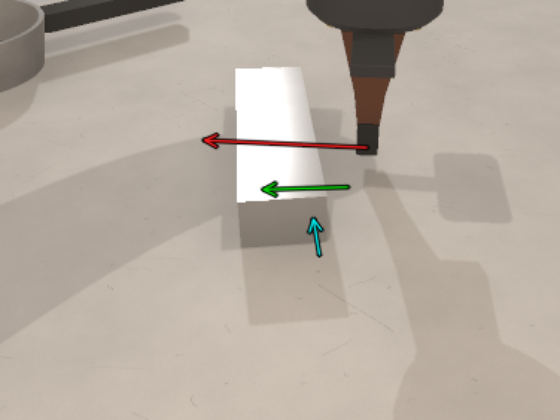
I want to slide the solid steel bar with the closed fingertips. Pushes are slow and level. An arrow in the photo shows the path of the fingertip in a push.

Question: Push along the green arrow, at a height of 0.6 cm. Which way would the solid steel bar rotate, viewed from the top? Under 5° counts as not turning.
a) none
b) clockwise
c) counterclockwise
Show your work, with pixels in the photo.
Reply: The push goes from [347, 187] to [263, 189].
In the photo, it goes mostly left.
The center of mass is at [275, 143]. Projected to the push's height, it's at [275, 155].
The push's line passes below the center of mass.
Pushing left, below the center of mass, turns it clockwise.
Answer: b
